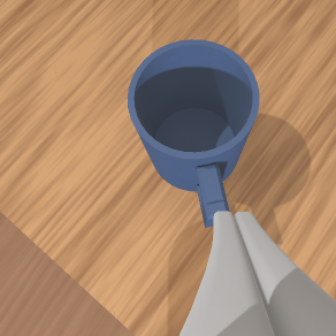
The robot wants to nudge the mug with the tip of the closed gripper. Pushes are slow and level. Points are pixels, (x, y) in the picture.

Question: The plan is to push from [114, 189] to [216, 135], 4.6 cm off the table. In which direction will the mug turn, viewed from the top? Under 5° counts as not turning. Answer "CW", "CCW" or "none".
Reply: CCW
